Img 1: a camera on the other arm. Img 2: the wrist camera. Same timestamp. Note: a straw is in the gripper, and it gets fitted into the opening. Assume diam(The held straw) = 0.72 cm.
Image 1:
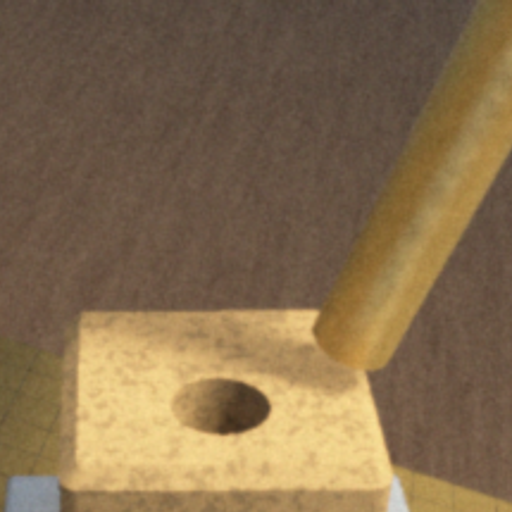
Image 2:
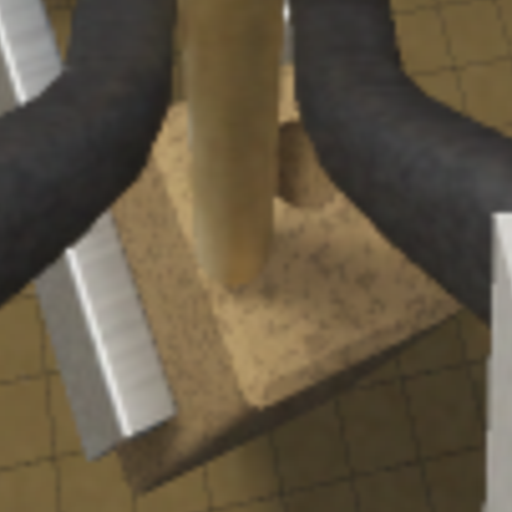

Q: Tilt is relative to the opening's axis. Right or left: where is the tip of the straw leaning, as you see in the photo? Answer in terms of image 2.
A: right
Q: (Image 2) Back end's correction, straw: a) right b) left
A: a
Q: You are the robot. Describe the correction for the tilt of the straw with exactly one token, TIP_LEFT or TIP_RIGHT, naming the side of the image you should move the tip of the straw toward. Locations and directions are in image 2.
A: TIP_LEFT
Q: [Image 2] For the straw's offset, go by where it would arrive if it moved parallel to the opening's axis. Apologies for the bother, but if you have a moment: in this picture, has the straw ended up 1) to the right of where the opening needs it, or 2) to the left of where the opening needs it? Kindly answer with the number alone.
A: 2
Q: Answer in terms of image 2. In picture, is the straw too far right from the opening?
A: No
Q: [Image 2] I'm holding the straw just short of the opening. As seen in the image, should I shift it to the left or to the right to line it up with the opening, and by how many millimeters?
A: To the right, 8 mm
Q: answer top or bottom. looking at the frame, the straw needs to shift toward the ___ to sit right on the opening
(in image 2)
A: top
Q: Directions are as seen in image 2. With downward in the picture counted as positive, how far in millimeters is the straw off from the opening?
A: +9 mm
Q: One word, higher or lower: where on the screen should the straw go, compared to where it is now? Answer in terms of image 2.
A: higher
